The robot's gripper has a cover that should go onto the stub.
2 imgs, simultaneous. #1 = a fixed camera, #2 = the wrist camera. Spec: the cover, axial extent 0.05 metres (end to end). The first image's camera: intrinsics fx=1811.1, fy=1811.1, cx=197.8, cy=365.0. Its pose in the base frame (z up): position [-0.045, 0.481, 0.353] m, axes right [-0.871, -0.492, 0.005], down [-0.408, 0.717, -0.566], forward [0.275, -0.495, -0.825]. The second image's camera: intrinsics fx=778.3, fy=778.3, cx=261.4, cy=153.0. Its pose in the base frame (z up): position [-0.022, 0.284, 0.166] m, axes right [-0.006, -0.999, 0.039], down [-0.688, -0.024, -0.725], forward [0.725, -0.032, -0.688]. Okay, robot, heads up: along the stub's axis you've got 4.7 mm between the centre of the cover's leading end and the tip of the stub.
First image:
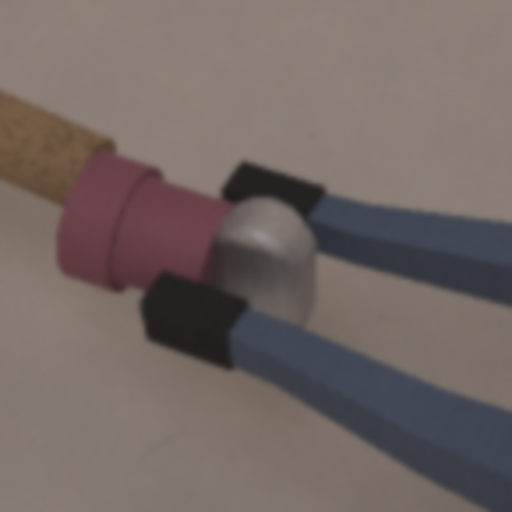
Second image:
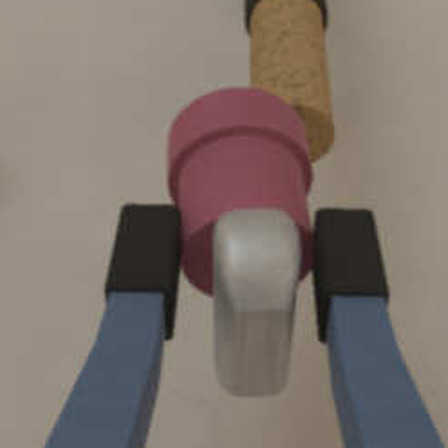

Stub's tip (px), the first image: (95, 176)
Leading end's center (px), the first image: (85, 213)
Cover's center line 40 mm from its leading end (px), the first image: (263, 273)
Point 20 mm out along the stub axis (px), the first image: (177, 213)
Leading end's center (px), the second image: (236, 141)
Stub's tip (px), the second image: (292, 137)
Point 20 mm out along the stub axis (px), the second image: (296, 209)
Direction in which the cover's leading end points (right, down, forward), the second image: [-0.09, -0.66, 0.75]
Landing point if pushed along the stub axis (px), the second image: (237, 126)
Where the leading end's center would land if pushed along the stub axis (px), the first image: (66, 204)

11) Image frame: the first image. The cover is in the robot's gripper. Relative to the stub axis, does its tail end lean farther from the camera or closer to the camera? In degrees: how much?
Farther, 1°

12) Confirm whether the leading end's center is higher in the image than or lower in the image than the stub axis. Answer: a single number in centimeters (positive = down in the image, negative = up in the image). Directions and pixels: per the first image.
+0.79

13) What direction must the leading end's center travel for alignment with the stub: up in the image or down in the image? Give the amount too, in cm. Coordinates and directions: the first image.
Up, 0.79 cm

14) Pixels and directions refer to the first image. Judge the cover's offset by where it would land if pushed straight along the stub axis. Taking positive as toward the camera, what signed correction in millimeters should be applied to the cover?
-8.7 mm

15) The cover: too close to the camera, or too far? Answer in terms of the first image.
Too close

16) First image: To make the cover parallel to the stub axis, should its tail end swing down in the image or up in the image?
Down
